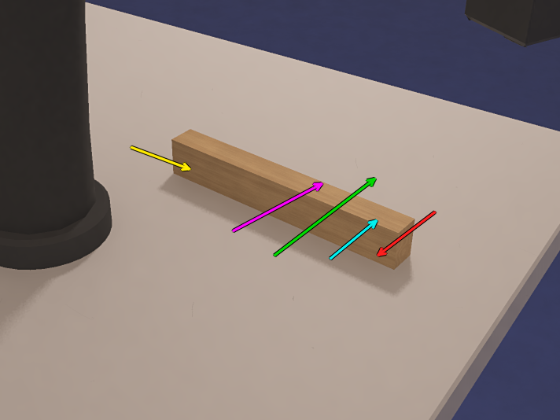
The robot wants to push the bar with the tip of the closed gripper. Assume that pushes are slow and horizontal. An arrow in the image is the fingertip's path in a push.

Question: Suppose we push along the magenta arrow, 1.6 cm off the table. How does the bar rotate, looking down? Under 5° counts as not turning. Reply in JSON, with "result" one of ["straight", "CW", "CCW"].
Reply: {"result": "CCW"}
